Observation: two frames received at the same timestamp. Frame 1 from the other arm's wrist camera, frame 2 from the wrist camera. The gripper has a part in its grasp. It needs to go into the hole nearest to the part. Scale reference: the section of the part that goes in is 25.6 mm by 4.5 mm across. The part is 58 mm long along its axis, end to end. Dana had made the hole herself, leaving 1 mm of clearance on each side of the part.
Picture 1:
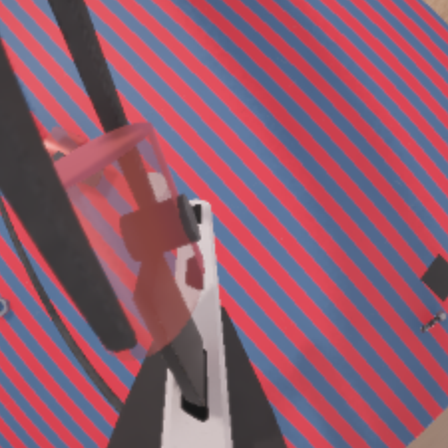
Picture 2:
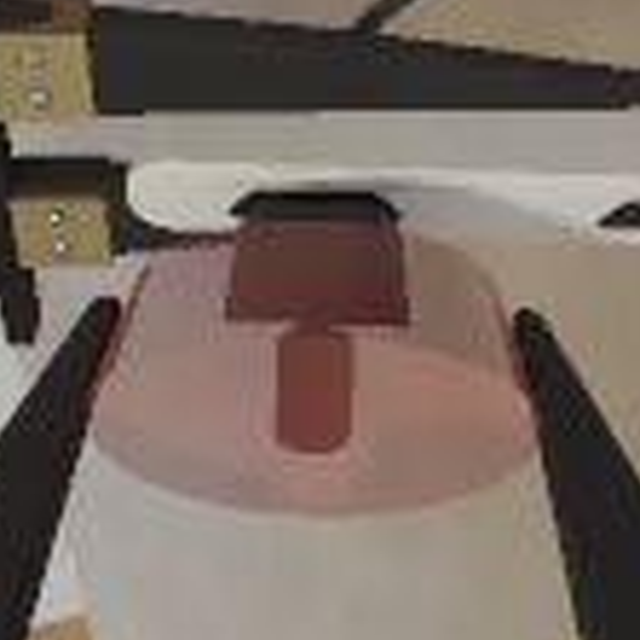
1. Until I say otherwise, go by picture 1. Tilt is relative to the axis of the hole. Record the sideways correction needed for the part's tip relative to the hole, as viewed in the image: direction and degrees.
Left, 20°
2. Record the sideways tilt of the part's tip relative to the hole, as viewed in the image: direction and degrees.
Right, 20°
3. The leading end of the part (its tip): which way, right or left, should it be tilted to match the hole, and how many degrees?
Left, 20°
